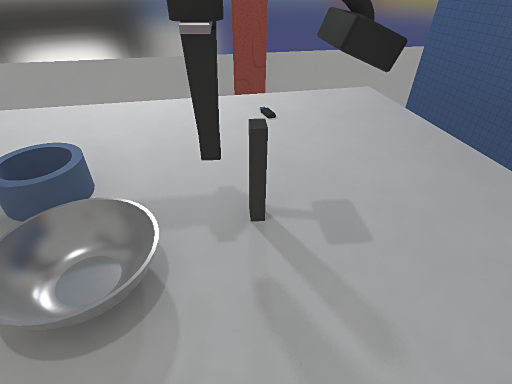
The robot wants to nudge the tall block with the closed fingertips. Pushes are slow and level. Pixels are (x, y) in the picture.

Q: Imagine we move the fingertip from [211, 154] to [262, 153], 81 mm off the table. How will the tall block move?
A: It starts to tip over.
